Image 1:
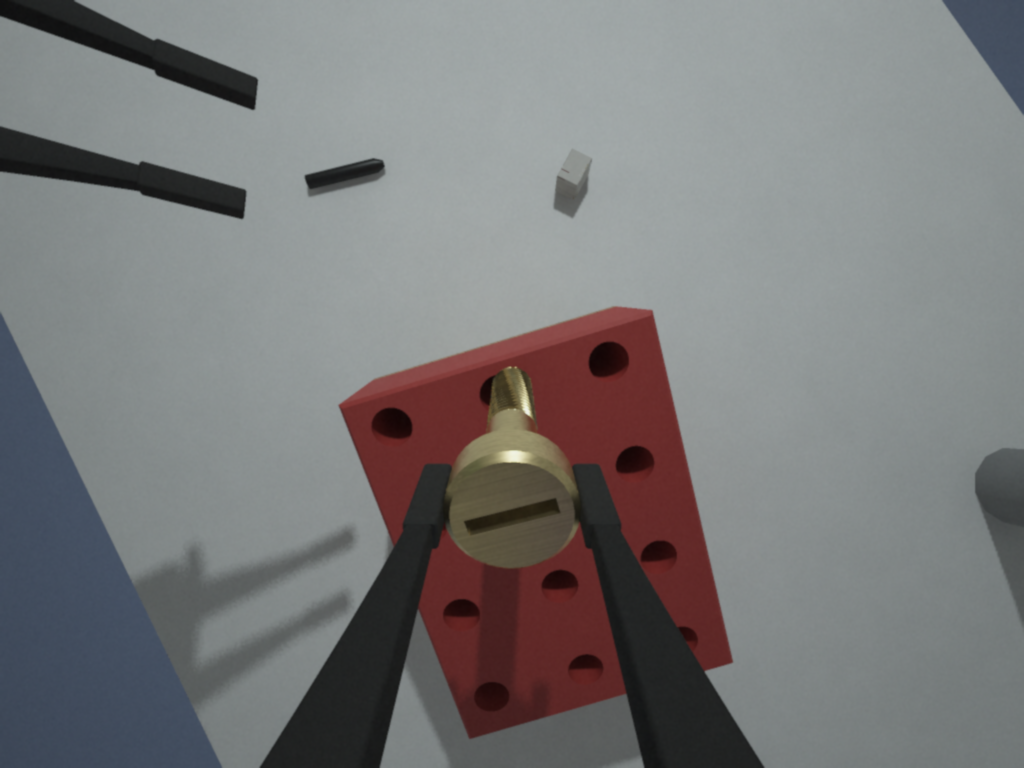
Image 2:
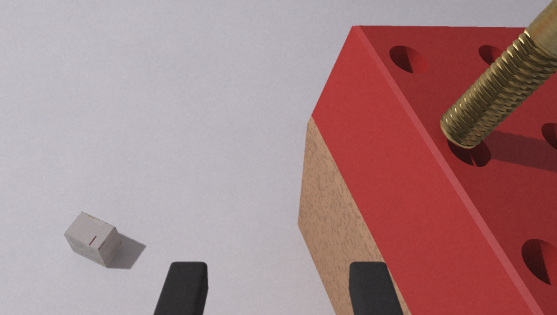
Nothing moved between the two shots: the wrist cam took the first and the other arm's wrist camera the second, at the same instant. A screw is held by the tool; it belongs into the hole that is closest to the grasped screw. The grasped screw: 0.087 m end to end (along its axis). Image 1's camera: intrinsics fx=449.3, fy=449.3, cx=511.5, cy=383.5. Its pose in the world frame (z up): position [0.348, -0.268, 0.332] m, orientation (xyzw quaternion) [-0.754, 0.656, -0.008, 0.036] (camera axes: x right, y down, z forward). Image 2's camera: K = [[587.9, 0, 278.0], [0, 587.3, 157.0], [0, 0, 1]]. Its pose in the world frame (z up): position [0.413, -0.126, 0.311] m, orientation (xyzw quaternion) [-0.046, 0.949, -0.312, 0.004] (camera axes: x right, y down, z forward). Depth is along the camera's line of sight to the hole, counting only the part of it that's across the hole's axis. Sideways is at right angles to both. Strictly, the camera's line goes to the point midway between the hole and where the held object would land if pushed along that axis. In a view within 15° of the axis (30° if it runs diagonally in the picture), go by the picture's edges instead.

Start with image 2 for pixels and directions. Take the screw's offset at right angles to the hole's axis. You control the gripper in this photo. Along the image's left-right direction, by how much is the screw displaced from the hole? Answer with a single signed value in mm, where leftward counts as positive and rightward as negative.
+6.5 mm

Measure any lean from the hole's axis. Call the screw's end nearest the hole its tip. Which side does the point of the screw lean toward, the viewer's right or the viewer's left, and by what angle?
The viewer's left, 8°

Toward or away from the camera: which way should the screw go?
Toward the camera

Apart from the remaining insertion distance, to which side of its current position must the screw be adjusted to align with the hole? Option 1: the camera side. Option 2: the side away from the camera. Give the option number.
1
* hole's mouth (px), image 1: [500, 394]
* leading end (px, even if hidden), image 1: [511, 384]
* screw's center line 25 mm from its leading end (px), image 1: [511, 408]
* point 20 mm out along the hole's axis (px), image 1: [501, 406]
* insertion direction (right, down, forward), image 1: [-0.04, -0.20, 0.98]
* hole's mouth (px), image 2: [469, 148]
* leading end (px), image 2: [457, 132]
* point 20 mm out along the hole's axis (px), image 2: [500, 108]
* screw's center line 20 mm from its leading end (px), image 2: [495, 94]
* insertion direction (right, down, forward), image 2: [-0.28, 0.64, 0.72]
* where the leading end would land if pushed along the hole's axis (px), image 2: [454, 136]
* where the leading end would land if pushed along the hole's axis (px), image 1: [511, 383]
